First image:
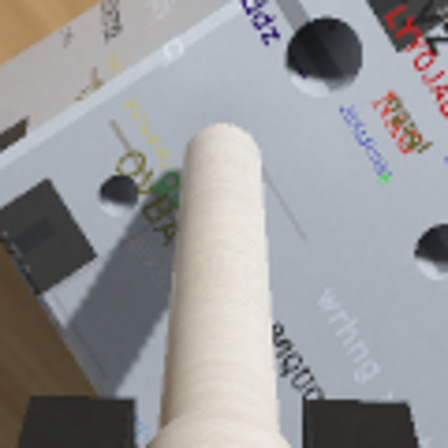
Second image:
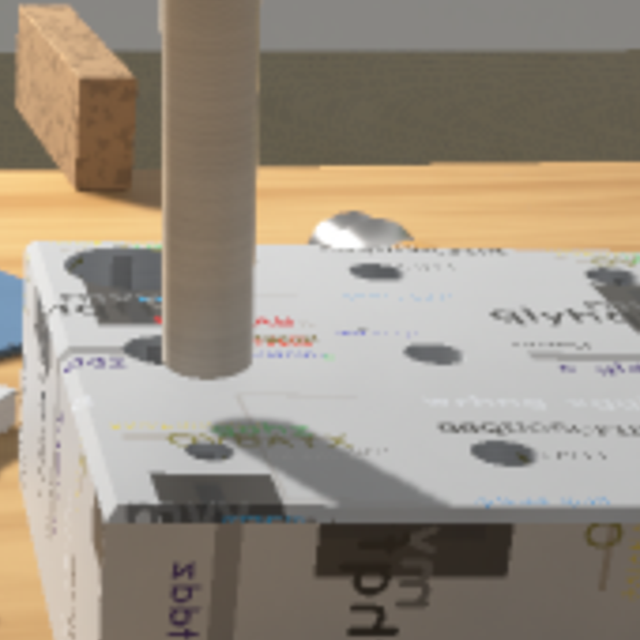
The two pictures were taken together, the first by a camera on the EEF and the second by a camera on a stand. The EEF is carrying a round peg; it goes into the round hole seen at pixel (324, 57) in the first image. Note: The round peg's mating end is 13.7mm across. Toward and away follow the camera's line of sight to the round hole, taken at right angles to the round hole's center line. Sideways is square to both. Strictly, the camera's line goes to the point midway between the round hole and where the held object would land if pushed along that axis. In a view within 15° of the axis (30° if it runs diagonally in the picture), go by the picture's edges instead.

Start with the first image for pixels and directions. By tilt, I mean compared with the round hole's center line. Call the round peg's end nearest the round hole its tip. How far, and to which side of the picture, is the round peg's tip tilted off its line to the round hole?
8° to the right
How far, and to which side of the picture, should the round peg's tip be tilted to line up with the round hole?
8° to the left
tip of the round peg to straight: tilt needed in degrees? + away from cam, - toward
-4°
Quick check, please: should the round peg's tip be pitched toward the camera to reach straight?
Yes
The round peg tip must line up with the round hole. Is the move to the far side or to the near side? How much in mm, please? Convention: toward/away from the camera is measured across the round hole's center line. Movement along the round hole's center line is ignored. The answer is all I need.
5 mm to the near side
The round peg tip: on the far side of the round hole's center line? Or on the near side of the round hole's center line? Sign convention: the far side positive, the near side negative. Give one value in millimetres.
5
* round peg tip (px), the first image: [221, 162]
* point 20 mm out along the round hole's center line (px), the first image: [353, 103]
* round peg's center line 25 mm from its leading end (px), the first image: [220, 244]
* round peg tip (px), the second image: [207, 358]
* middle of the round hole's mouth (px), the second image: [168, 350]
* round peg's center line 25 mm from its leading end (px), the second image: [209, 201]
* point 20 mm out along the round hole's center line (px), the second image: [176, 228]
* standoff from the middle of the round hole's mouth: 7 mm
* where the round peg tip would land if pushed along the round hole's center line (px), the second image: [204, 404]
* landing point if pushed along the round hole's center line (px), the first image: [216, 143]
